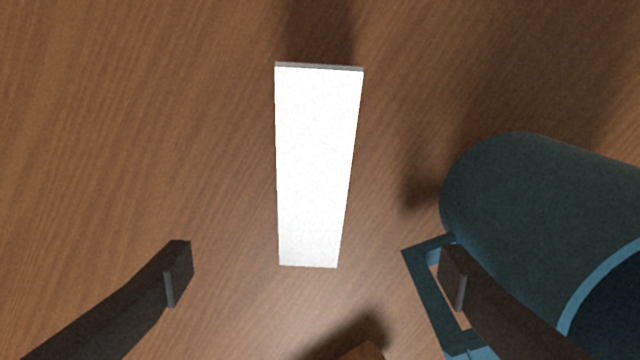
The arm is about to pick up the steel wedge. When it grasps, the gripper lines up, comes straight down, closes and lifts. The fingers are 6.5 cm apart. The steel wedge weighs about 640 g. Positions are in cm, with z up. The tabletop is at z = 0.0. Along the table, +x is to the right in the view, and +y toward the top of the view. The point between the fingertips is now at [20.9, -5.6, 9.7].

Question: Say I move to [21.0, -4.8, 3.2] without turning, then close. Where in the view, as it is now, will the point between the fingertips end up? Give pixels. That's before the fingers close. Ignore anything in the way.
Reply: [319, 163]

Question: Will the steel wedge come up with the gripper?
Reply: No

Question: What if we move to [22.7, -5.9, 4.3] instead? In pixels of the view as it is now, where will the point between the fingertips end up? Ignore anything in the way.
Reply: [360, 195]
